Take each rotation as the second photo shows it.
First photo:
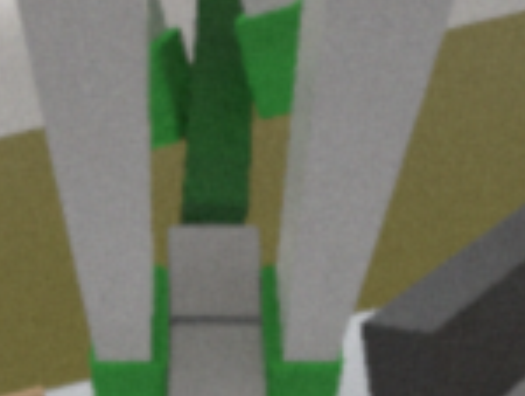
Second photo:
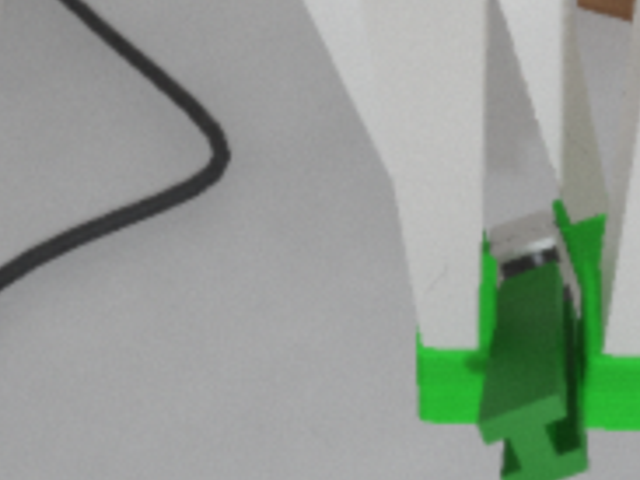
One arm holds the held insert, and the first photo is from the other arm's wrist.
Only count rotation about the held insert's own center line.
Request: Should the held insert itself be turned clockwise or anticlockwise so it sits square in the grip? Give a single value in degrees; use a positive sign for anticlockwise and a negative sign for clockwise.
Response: -25

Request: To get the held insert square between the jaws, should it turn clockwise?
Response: Yes
